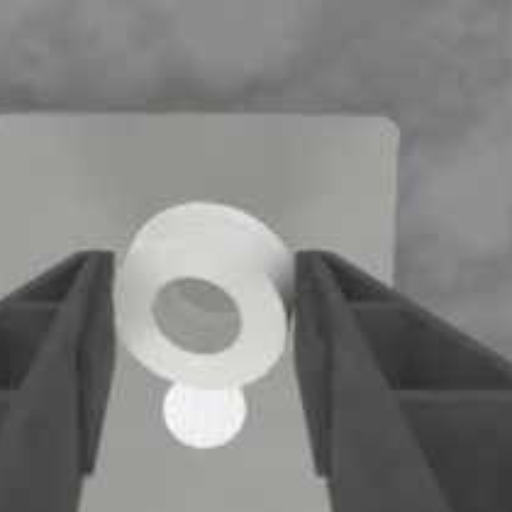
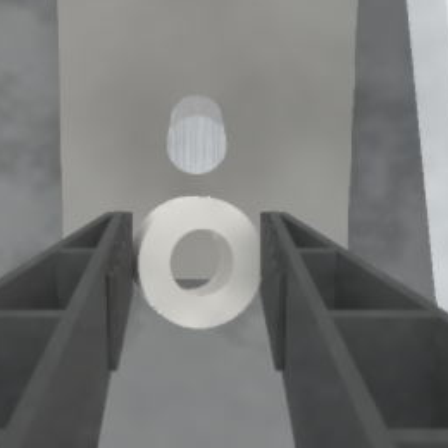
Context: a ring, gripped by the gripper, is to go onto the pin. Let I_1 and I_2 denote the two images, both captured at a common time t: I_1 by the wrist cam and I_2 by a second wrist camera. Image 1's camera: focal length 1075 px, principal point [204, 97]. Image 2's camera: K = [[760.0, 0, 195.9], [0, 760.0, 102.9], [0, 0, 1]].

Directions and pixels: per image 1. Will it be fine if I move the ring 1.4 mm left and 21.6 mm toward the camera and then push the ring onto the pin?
Not yet. That move goes the wrong way. Tilt the ring's tail end 14.2 degrees right and 15.5 degrees toward the camera, pivoting on its leading end. Move the ring 1.4 mm left and 21.6 mm away from the camera. Then push it straight on.
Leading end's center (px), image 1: [213, 276]
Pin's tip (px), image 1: [204, 409]
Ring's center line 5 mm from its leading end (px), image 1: [204, 297]
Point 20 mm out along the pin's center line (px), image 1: [204, 481]
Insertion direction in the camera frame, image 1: [0.00, -0.17, 0.99]
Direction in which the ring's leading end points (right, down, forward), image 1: [0.24, -0.41, 0.88]
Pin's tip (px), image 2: [196, 145]
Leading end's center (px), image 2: [190, 257]
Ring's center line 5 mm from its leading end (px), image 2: [196, 260]
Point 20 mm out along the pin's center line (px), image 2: [196, 171]
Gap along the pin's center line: 4.3 mm
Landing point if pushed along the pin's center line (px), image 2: [190, 249]
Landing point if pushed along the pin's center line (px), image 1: [212, 266]
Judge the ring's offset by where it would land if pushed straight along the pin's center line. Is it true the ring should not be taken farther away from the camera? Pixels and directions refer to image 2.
Yes
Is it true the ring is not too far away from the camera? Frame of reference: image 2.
No
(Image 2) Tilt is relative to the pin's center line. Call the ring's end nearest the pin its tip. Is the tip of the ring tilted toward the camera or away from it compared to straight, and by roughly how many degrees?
Away from the camera, 15.8°
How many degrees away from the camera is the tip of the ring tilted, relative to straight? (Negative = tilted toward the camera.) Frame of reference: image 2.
15.8°
